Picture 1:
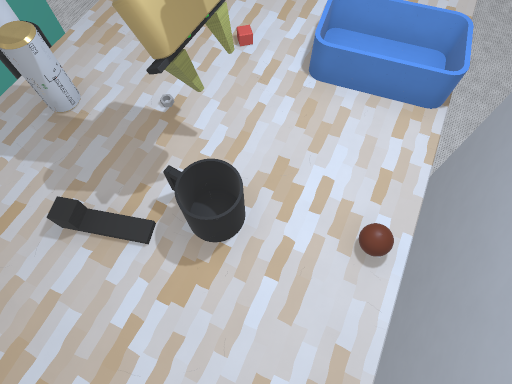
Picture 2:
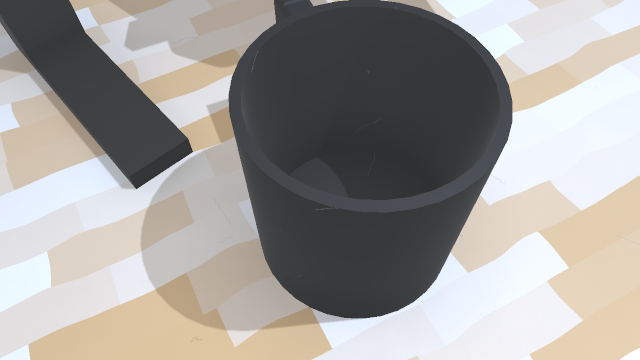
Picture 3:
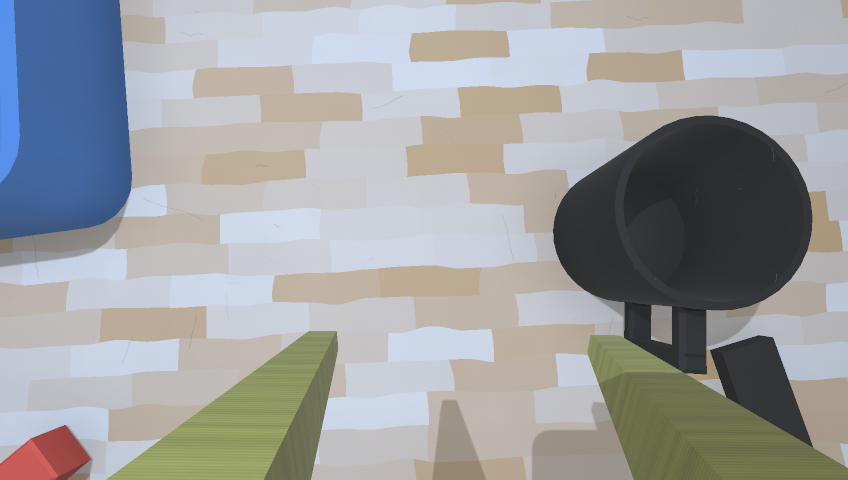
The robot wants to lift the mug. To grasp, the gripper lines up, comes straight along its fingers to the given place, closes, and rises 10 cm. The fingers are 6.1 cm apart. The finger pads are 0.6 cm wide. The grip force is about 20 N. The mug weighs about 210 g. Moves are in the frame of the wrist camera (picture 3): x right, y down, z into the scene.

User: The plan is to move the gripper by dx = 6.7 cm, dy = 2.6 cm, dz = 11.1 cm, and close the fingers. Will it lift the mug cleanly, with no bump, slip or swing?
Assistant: No

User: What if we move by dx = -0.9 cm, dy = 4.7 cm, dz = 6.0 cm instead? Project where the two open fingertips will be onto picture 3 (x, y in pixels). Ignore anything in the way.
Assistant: [345, 425] and [505, 427]

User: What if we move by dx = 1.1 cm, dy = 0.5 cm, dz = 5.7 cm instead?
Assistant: [398, 316] and [560, 319]

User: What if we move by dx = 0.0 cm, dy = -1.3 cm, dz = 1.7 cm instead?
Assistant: [349, 278] and [565, 281]
